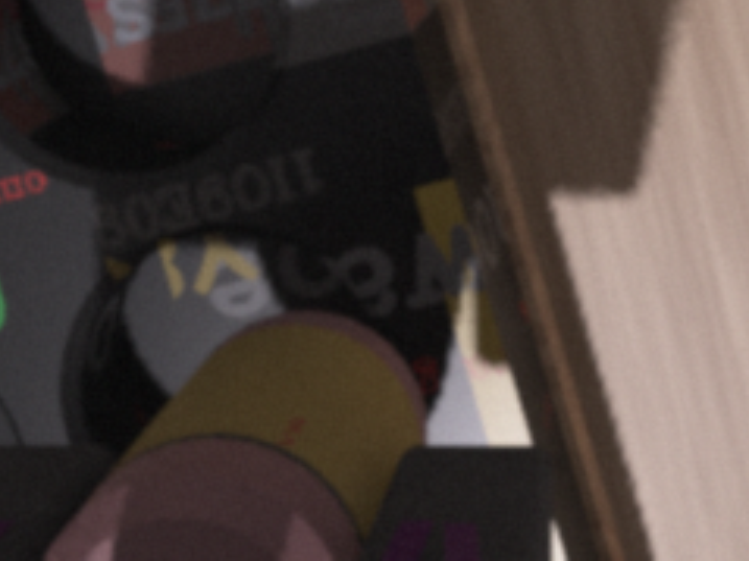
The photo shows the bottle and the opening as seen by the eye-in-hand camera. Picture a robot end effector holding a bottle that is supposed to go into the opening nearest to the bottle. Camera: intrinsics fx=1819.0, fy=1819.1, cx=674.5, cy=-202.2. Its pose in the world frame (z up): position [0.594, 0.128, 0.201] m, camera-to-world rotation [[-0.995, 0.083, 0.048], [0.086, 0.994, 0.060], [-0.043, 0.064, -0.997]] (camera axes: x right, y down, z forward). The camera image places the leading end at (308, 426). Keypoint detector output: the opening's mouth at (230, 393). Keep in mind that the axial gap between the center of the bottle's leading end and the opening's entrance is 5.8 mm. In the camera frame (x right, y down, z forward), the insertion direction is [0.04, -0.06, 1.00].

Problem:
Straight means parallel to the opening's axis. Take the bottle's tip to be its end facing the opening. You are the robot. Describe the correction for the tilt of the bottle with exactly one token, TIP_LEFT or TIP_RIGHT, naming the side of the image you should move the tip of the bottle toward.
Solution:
TIP_RIGHT

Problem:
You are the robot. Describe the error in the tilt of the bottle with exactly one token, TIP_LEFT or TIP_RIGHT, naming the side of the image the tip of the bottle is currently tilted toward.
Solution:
TIP_LEFT

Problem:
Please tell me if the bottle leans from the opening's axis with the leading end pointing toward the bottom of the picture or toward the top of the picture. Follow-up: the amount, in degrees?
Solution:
down, 4°

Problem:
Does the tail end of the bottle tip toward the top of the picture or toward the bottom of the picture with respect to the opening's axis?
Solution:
up

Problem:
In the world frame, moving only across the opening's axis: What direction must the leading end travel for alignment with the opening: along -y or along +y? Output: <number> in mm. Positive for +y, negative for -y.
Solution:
-1.1

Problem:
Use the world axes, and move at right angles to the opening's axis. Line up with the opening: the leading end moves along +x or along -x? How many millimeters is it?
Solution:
+x, 8.2 mm

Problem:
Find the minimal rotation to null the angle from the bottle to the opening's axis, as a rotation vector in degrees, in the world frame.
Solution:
[-4, 3, 0]

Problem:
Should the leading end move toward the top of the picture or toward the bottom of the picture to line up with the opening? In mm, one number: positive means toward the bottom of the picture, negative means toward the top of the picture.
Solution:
-0.3

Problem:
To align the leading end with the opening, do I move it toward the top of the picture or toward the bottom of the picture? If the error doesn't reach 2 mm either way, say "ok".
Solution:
ok

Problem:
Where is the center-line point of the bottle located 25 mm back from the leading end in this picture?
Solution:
(238, 549)

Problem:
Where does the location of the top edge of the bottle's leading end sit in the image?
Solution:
(308, 328)

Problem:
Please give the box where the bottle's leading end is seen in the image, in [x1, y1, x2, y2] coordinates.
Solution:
[210, 328, 406, 524]

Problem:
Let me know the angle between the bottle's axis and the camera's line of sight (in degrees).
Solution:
21°

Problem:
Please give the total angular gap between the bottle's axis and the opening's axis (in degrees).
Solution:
5°
